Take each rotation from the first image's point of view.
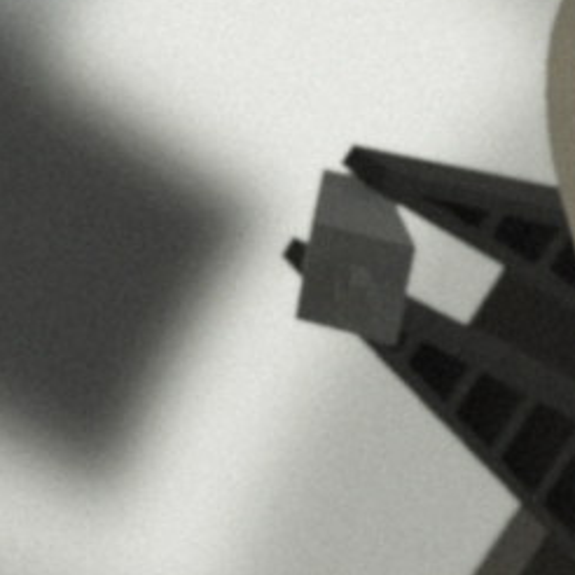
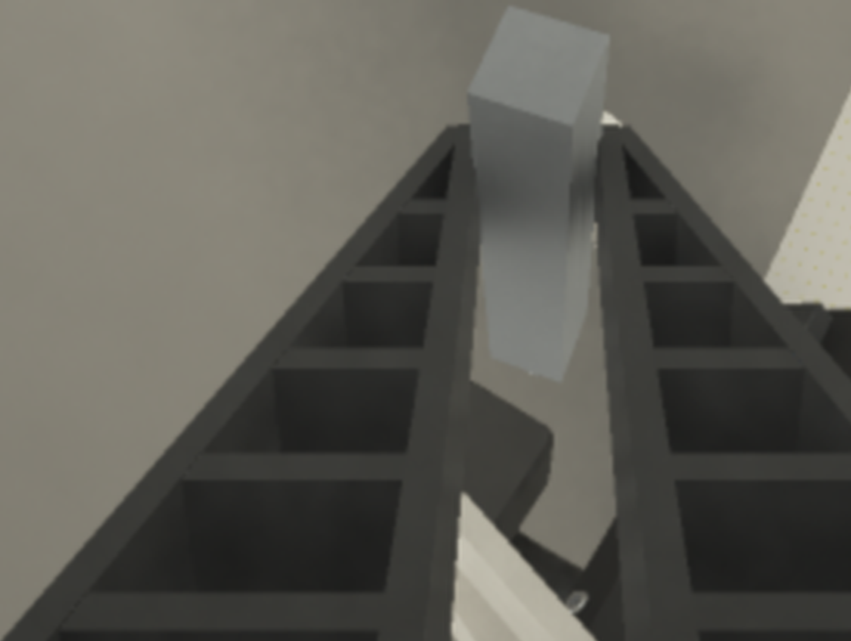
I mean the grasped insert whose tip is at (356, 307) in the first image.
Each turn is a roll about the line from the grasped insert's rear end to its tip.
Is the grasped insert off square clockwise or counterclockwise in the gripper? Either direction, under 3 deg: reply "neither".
counterclockwise
